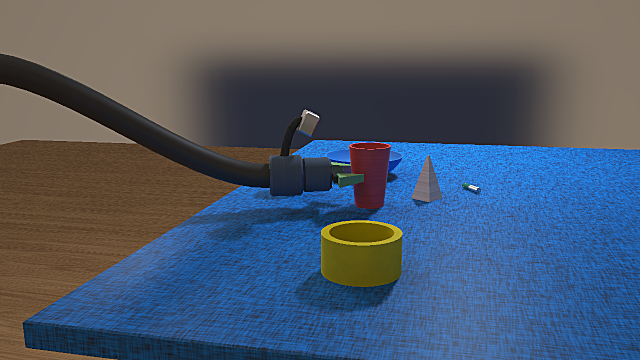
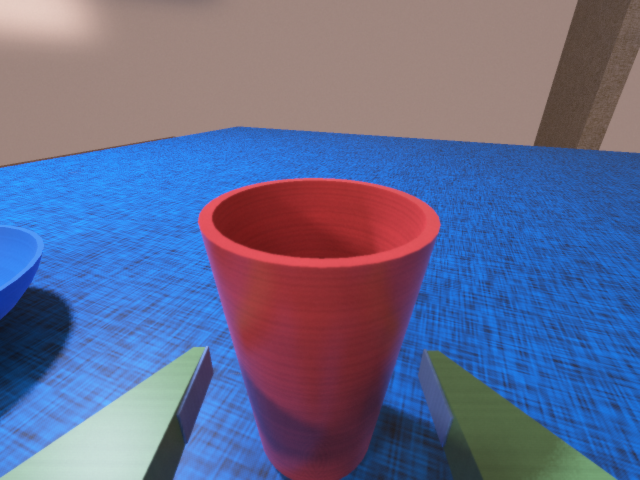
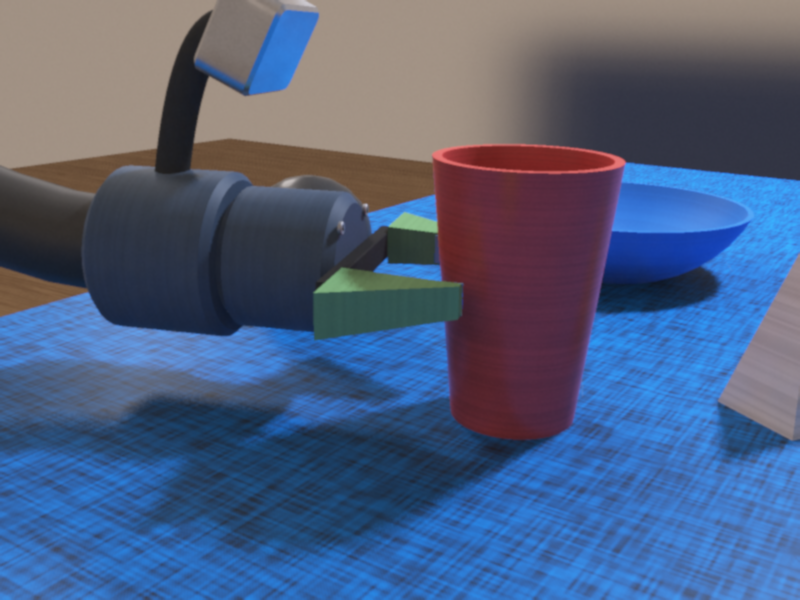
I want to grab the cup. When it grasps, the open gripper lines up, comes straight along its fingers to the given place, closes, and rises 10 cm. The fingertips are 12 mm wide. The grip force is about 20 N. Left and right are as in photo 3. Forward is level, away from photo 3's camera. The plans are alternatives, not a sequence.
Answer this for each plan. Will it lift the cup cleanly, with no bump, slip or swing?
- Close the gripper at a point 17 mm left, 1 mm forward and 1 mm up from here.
No
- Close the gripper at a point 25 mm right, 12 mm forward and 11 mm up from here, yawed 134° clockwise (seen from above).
No
